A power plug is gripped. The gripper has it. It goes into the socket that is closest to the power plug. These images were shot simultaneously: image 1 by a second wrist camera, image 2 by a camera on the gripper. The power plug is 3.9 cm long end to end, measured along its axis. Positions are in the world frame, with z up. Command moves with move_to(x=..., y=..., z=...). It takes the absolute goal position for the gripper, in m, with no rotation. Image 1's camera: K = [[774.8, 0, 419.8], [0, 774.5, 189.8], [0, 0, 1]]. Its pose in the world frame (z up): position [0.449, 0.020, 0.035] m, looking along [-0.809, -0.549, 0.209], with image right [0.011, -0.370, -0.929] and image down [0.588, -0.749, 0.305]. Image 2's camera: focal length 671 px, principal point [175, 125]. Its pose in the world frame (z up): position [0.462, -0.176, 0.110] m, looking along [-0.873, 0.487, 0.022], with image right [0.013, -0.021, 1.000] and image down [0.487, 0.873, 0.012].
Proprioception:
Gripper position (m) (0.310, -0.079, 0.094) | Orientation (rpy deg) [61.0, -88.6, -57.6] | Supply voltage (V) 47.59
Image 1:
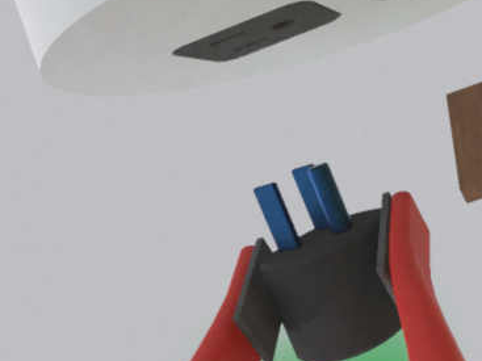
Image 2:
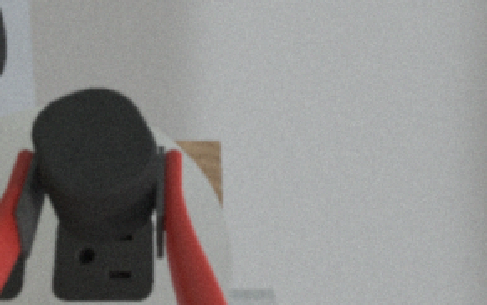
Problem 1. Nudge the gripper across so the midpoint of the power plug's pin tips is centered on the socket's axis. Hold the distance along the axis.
move_to(x=0.311, y=-0.078, z=0.092)
